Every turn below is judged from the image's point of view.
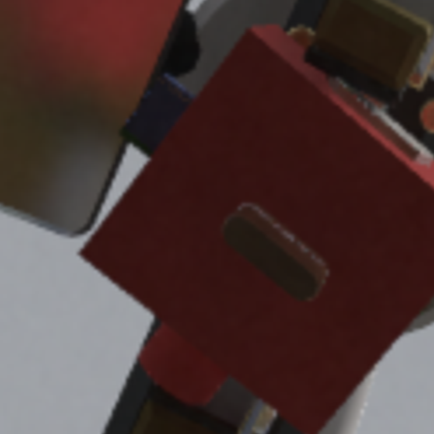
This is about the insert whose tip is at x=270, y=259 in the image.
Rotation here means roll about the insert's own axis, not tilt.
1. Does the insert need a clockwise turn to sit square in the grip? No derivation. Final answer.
No

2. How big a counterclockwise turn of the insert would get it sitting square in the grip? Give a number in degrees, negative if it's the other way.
13
